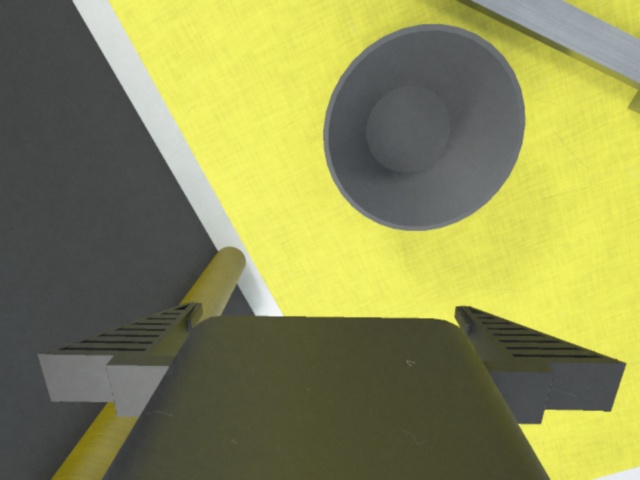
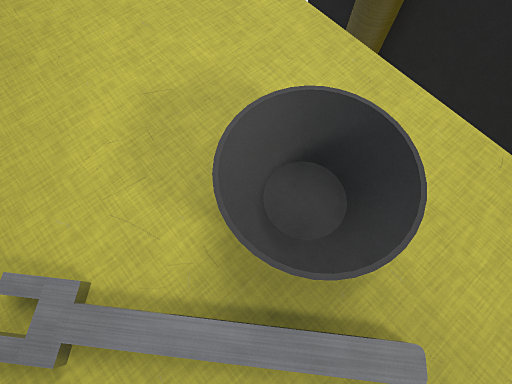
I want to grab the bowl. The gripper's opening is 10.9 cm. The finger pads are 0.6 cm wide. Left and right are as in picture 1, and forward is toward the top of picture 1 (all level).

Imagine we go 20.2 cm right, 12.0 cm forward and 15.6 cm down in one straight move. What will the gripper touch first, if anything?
The bowl
